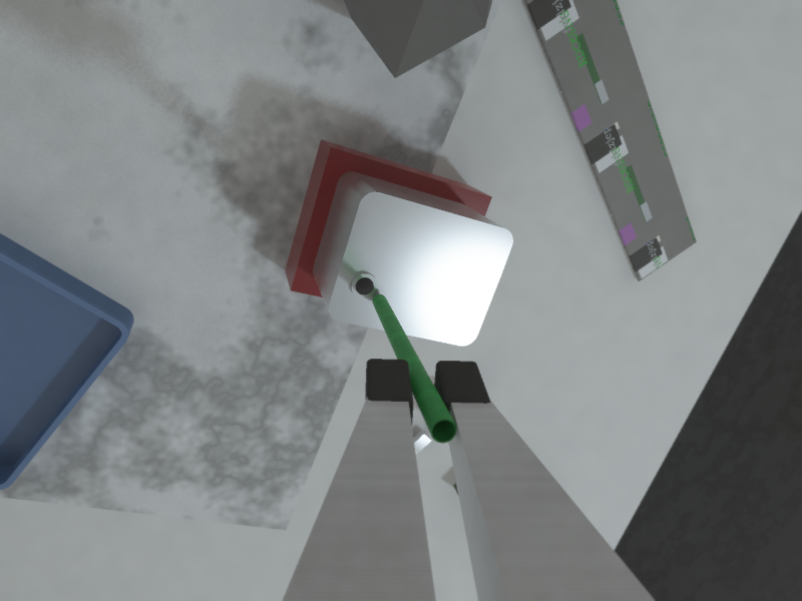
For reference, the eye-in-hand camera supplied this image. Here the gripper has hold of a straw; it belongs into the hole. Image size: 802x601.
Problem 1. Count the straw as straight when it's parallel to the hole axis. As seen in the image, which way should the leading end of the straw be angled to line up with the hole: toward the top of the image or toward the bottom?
top

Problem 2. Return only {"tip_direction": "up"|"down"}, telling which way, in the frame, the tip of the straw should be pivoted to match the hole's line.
{"tip_direction": "up"}

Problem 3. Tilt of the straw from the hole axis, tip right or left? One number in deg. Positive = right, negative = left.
+6.4

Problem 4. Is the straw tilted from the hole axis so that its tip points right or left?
right

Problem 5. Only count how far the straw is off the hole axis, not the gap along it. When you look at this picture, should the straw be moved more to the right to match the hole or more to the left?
left

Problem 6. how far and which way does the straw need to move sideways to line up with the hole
4.8 mm left

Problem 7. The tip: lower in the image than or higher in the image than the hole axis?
lower

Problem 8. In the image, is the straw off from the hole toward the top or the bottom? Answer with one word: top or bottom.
bottom

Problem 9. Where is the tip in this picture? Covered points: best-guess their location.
(379, 301)

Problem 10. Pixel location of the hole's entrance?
(364, 286)

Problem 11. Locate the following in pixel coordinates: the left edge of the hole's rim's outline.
(355, 287)

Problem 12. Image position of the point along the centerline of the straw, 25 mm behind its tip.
(389, 322)

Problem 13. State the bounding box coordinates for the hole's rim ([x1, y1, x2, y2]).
[355, 277, 373, 295]

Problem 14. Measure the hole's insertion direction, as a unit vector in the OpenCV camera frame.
[-0.26, -0.37, 0.89]

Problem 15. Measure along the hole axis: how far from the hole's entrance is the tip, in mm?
1.6 mm

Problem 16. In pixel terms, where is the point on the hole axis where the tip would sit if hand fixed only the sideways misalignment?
(365, 288)
